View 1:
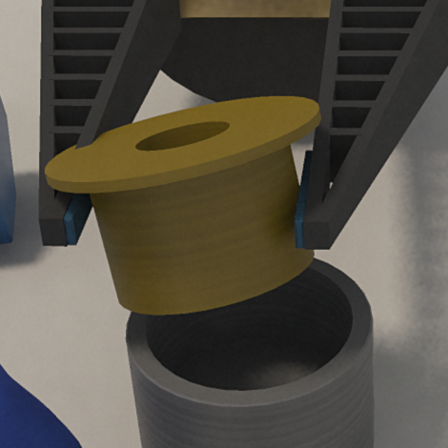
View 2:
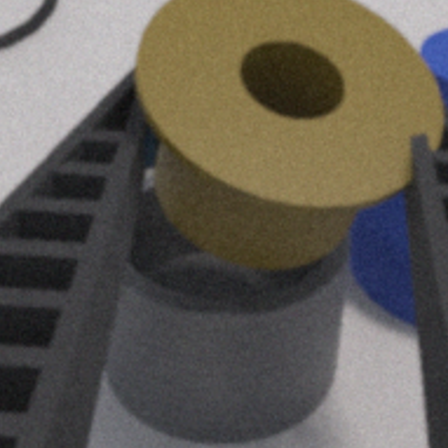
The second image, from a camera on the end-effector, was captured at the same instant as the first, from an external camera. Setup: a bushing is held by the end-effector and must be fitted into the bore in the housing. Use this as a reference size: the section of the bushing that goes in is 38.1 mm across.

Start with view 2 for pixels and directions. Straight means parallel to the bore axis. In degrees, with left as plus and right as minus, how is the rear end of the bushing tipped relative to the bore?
-11°

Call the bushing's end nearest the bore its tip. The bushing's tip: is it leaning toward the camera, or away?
away

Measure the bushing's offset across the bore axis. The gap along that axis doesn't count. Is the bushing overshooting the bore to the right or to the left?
right
